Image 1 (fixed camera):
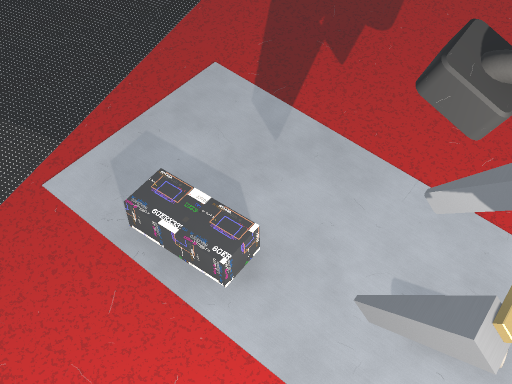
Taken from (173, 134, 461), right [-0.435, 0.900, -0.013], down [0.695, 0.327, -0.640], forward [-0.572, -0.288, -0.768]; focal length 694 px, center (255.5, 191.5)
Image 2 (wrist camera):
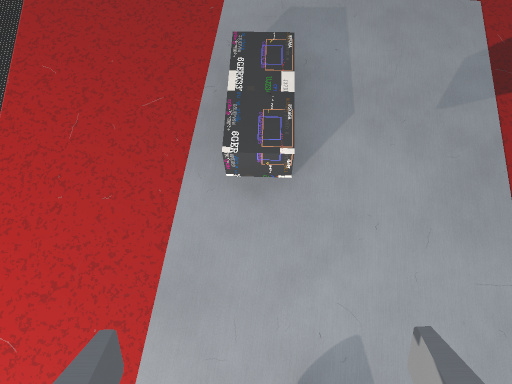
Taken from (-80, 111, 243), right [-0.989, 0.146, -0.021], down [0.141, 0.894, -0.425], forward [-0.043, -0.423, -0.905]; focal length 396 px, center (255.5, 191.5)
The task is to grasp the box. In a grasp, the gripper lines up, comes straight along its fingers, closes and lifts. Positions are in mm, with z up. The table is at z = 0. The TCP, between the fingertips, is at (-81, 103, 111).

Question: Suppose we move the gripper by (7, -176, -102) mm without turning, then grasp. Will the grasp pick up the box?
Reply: No

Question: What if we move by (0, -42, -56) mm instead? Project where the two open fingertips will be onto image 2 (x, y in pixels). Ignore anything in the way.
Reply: (158, 264) and (344, 262)

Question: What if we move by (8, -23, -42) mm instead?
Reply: (132, 301) and (342, 299)

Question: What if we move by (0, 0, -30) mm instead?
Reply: (146, 352) and (384, 350)

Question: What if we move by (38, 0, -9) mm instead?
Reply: (11, 368) and (286, 365)

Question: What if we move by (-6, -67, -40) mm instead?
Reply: (160, 202) and (351, 199)
